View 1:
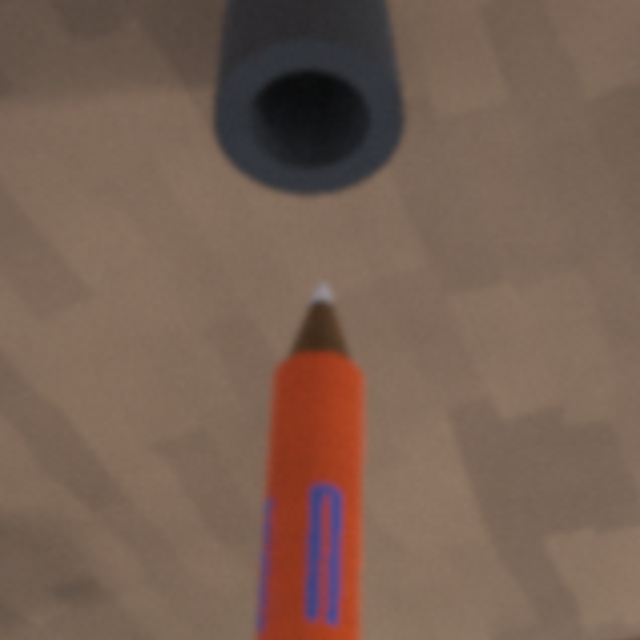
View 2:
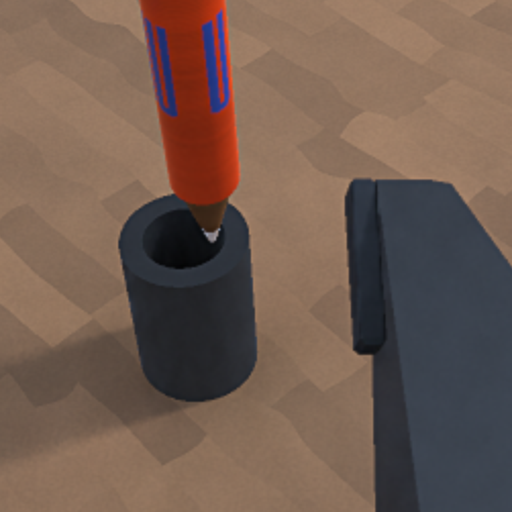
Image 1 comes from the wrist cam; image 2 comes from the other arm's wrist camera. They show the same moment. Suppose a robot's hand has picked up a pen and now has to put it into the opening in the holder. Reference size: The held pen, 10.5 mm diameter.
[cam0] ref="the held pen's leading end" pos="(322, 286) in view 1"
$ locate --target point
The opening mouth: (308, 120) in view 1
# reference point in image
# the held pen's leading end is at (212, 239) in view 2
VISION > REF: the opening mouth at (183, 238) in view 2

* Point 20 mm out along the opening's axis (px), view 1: (310, 204)
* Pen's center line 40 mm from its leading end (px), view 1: (310, 557)
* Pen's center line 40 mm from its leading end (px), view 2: (189, 60)
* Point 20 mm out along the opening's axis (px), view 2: (172, 153)
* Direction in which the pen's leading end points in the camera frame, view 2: [0.10, 0.58, 0.81]
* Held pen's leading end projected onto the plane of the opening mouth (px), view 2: (218, 299)
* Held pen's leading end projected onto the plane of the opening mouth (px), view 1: (320, 222)
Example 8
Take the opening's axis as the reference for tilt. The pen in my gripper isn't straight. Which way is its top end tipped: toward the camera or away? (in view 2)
Toward the camera.
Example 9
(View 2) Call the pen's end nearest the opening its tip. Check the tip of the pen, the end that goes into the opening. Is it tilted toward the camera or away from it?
Away from it
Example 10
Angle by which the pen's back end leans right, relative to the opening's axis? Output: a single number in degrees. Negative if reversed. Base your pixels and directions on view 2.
-1
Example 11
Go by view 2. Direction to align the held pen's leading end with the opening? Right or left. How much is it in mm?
Left, 4.7 mm
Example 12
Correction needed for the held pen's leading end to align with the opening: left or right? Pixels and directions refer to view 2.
Left
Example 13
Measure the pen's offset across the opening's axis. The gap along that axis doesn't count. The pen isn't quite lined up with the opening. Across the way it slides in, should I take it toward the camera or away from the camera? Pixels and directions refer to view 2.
away
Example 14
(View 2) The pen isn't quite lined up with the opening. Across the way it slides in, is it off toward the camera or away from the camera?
toward
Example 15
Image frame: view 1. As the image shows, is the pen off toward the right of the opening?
Yes
